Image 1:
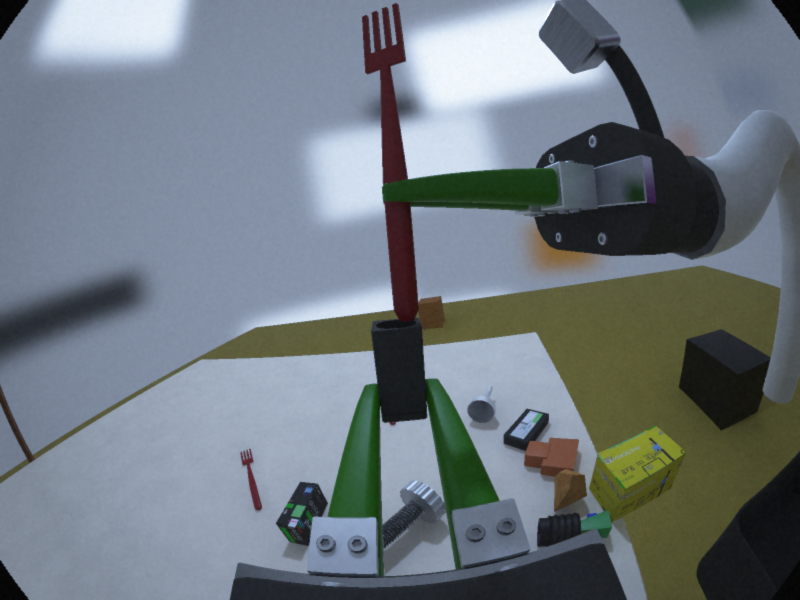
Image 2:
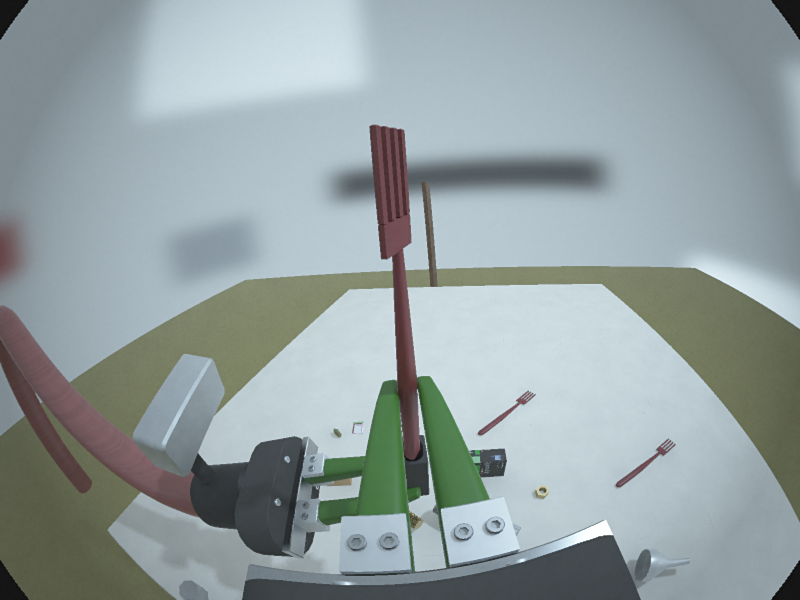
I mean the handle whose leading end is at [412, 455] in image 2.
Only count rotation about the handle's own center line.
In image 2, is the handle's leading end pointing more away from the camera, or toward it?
Away
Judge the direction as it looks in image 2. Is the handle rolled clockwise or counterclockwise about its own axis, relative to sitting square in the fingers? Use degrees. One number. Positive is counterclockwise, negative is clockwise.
-28
